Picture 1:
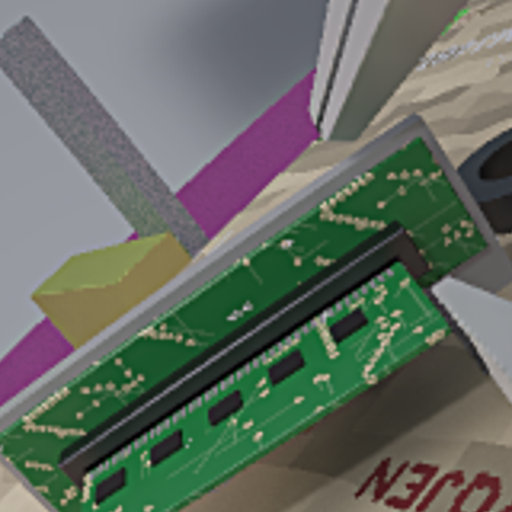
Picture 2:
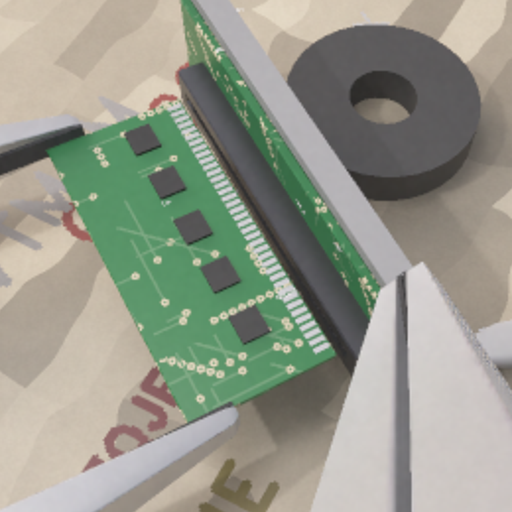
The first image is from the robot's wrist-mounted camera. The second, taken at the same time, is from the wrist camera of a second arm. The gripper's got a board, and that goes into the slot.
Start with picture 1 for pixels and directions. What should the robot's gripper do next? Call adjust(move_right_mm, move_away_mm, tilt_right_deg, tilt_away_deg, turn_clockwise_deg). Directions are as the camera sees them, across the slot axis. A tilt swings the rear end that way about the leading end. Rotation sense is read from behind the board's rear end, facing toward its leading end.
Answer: adjust(0.2, 0.1, 0, 0, 0)
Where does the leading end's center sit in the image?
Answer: (238, 374)
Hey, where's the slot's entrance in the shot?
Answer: (238, 371)
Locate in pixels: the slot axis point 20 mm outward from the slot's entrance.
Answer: (246, 415)
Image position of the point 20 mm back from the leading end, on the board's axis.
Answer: (247, 419)
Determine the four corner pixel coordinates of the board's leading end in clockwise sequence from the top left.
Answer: (92, 470), (391, 266), (395, 272), (96, 475)
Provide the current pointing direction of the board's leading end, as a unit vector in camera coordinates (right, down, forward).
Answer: [-0.01, -0.49, 0.87]
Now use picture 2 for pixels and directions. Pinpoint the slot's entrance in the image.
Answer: (259, 216)
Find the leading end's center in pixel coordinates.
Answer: (252, 218)
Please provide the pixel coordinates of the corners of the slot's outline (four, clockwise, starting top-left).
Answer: (188, 99), (341, 346), (341, 350), (189, 104)
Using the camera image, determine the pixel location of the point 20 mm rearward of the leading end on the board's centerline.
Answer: (172, 253)
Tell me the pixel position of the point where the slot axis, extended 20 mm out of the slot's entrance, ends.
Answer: (180, 250)
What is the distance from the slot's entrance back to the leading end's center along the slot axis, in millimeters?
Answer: 2
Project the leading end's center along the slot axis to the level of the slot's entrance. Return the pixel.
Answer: (259, 215)
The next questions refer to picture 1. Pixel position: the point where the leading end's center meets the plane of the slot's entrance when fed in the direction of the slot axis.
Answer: (237, 370)
